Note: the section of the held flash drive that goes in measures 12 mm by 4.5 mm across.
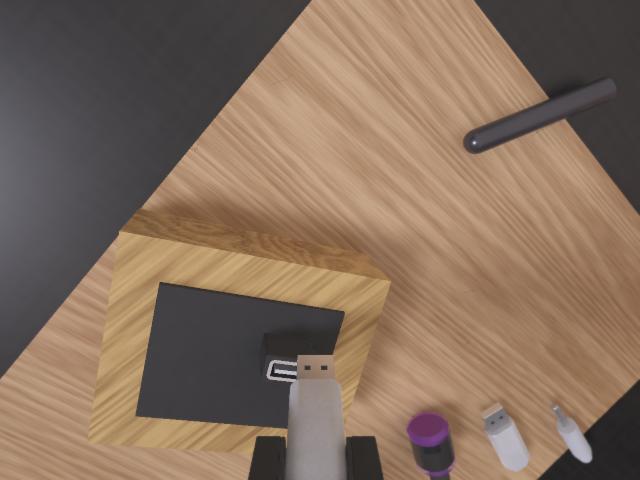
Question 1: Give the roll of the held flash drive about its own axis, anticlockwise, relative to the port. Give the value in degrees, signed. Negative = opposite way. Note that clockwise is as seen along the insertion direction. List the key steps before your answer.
Across its tip, its midline runs from (297, 359) to (334, 359)
Matched to the port, that would run from (298, 355) to (333, 362)
So it's rolled about 16° anticlockwise
Answer: +16
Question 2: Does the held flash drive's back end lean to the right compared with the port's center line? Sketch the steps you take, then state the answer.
Tip at (315, 359)
30 mm back along its center line: (315, 443)
If it were straight, that would be at (337, 422)
The difference has a component of 26.6 px to the left
At about 3.78 px/mm, that's 26.6 / 3.78 = 7.0 mm
Its back end leans asin(7.0 / 30) = 13° that way, so its tip points to the right
Answer: no
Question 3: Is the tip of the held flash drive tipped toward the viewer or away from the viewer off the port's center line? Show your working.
If it were straight, the held flash drive would be seen about 34° from end-on
It's seen about 46° from end-on
Its back end leans 46 - 34 = 12° away from the viewer, so its tip points toward the viewer
Answer: toward
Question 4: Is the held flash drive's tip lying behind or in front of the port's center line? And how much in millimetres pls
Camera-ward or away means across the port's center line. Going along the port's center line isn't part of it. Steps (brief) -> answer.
Tip at (315, 359), port at (289, 371)
Gap along the axis ≈ 3.3 mm
Pushed straight in, it lands at (314, 353)
Its miss has a component of 9.6 px toward the viewer
Scale that way ≈ 2.54 px/mm
Offset = 9.6 / 2.54 = 3.8 mm
Answer: in front, 3.8 mm
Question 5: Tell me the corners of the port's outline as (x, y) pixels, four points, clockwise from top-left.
(273, 362), (309, 367), (305, 380), (269, 376)
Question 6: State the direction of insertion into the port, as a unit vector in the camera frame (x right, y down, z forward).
[-0.19, -0.29, 0.94]
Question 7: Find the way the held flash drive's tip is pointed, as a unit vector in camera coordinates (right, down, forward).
[0.00, -0.51, 0.86]
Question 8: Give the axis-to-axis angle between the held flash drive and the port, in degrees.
17°
